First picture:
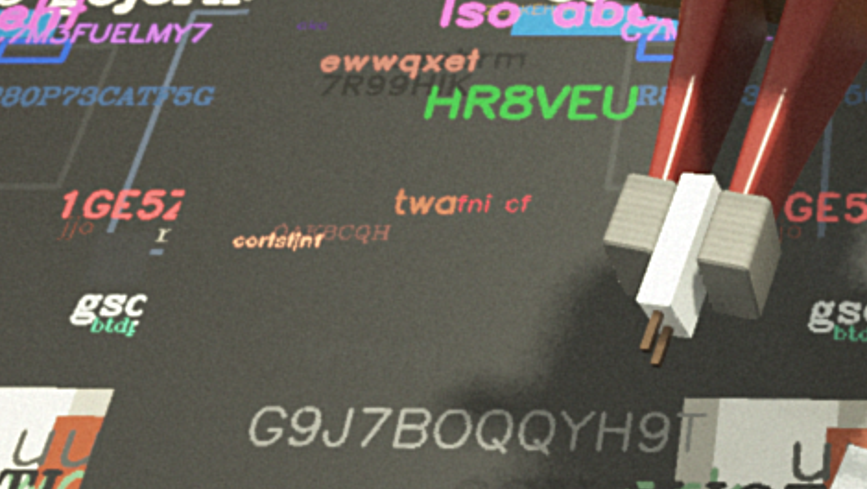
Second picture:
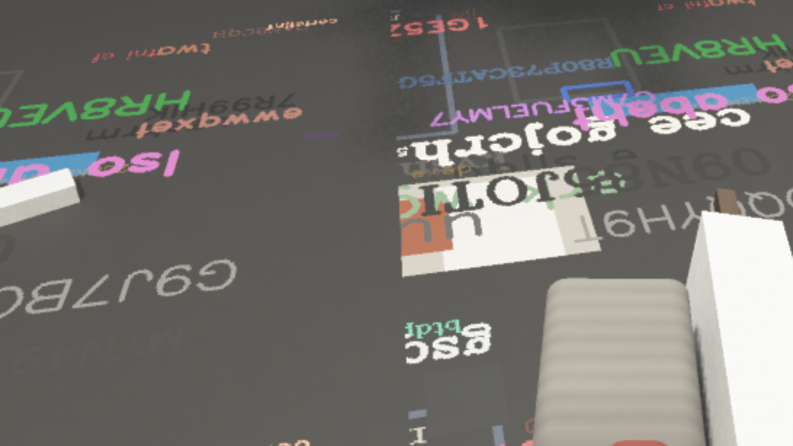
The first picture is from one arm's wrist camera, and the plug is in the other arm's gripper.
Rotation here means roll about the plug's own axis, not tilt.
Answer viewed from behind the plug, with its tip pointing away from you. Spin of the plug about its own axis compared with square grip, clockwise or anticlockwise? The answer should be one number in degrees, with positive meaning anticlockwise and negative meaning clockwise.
-8
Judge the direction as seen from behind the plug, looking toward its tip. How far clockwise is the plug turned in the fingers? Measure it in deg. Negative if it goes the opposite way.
8
